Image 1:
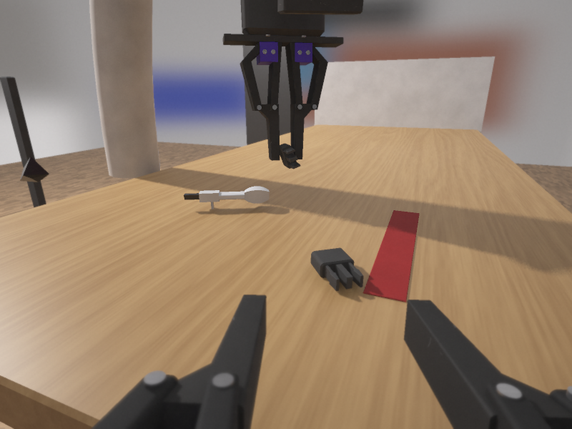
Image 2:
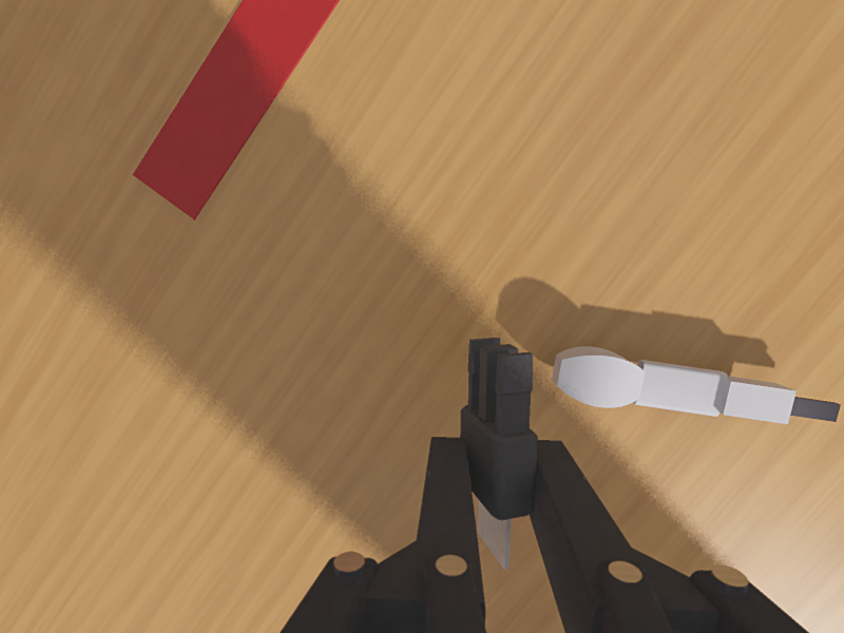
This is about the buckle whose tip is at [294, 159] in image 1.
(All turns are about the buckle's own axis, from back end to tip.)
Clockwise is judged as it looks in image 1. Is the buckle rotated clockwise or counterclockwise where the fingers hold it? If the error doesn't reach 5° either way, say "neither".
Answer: counterclockwise

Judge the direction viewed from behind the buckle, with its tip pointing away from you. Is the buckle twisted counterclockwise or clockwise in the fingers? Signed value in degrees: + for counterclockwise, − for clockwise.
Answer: -19.8
